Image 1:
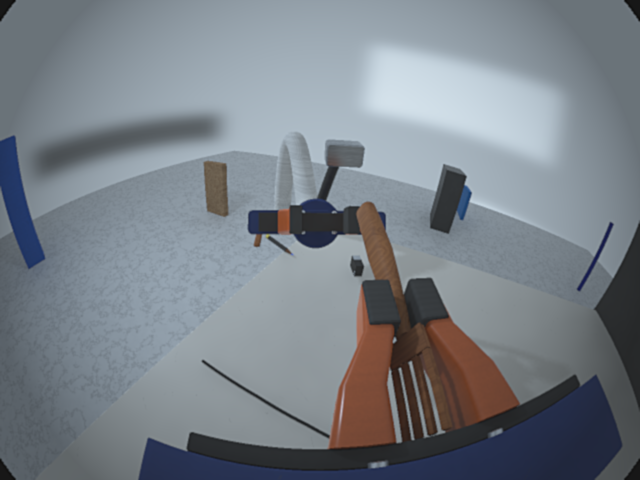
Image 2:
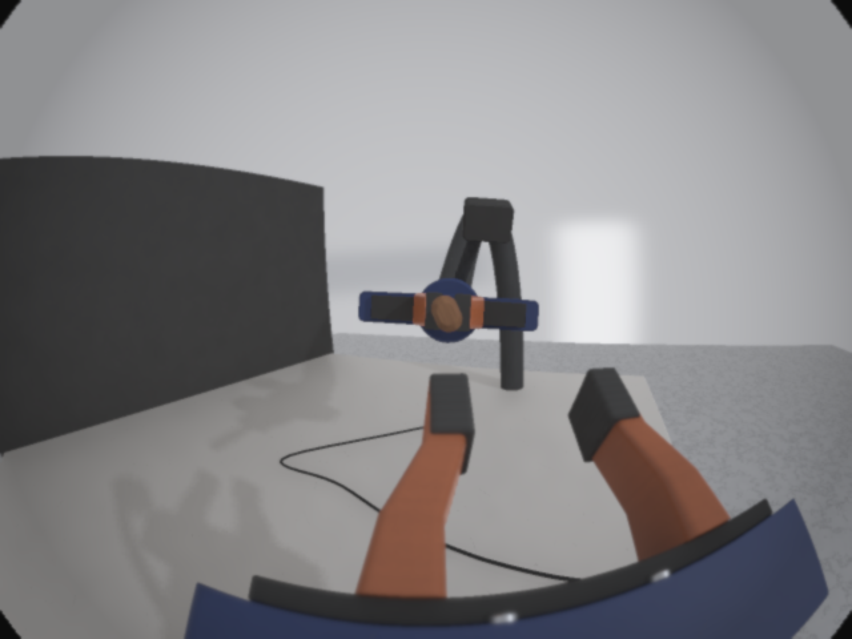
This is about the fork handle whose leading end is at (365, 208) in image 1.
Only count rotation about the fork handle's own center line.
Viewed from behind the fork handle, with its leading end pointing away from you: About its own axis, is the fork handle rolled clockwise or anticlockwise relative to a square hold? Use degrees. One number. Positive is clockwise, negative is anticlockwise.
27
